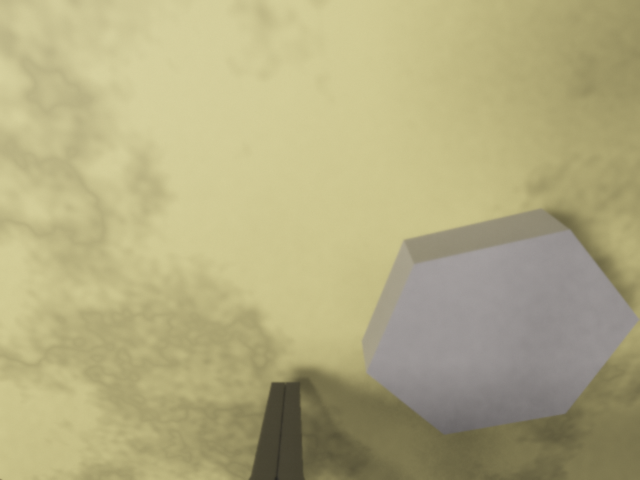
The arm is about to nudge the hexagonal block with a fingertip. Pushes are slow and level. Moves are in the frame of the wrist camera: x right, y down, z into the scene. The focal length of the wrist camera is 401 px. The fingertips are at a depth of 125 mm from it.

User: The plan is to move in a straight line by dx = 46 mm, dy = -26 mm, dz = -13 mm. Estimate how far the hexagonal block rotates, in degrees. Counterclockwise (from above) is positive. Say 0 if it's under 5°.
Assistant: -17
